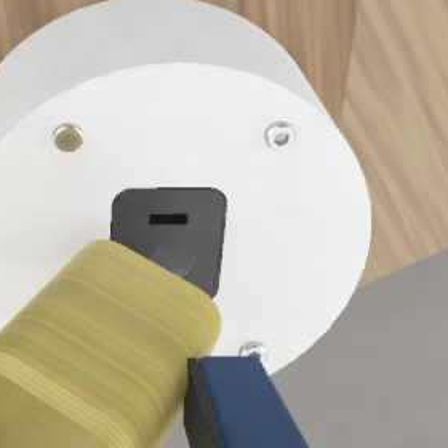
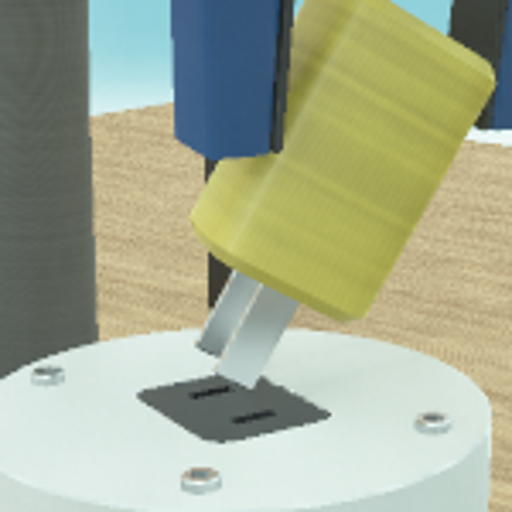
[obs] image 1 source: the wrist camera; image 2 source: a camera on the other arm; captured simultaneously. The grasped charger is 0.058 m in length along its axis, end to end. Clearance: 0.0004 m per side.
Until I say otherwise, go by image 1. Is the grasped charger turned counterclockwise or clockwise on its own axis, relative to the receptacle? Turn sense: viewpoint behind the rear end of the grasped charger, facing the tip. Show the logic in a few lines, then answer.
Across its tip, its midline runs from (153, 269) to (183, 286)
Matched to the receptacle, that would run from (152, 273) to (184, 282)
So it's rolled about 16° clockwise
Final answer: clockwise

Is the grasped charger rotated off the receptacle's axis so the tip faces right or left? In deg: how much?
25° right

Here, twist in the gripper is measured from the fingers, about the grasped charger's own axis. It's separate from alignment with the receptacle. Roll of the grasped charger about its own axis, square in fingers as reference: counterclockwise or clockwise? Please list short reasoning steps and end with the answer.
Across its tip, its midline runs from (153, 269) to (183, 286)
Square in the fingers, that would run from (152, 274) to (185, 282)
So it's rolled about 18° clockwise
Final answer: clockwise

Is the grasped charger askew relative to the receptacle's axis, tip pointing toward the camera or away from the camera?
away

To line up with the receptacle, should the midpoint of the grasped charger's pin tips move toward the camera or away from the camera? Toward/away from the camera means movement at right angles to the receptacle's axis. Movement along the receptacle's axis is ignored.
toward

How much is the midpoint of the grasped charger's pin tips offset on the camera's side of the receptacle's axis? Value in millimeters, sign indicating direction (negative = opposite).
-3.0

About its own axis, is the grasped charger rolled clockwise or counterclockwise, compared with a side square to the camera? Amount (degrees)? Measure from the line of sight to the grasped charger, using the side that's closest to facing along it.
11° counterclockwise
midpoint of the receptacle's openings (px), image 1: (166, 247)
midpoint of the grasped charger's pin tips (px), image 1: (168, 278)
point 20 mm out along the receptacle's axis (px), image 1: (185, 319)
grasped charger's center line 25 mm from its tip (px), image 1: (118, 344)
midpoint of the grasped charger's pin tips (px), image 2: (221, 367)
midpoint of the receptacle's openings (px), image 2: (231, 404)
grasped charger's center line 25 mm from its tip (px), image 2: (301, 221)
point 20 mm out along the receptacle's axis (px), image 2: (228, 274)
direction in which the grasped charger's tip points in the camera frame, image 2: [-0.48, 0.86, 0.17]
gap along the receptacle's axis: 4.8 mm
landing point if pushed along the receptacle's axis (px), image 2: (222, 398)
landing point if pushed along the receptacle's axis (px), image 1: (164, 261)
